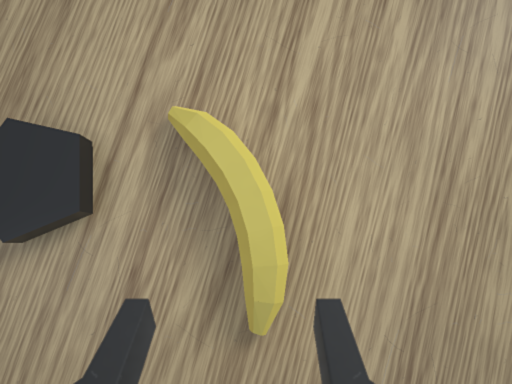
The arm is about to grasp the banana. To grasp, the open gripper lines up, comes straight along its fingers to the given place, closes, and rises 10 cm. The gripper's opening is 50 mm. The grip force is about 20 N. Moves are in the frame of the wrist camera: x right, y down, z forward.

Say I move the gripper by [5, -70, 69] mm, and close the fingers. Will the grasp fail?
Yes.

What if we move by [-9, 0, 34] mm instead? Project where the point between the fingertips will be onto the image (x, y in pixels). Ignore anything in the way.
[215, 283]
